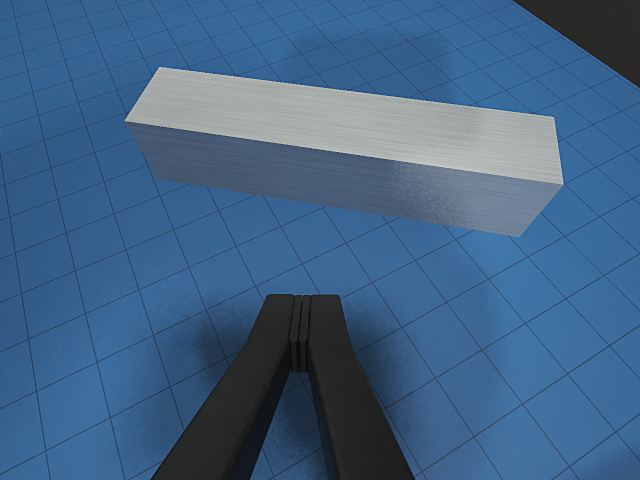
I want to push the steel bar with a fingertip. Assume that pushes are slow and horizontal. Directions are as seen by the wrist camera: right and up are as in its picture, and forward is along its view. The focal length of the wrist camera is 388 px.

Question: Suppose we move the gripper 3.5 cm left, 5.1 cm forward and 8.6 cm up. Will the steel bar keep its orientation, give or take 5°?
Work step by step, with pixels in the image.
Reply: The push goes from (303, 309) to (228, 92).
In the image, it goes mostly up.
The center of mass is at (336, 150). Projected to the push's height, it's at (336, 159).
The push's line passes left of the center of mass.
Pushing up, left of the center of mass, turns it clockwise.
Answer: No.

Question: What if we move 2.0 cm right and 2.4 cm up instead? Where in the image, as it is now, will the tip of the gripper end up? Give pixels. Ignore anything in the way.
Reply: (368, 229)

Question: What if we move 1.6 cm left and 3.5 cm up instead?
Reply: (250, 196)
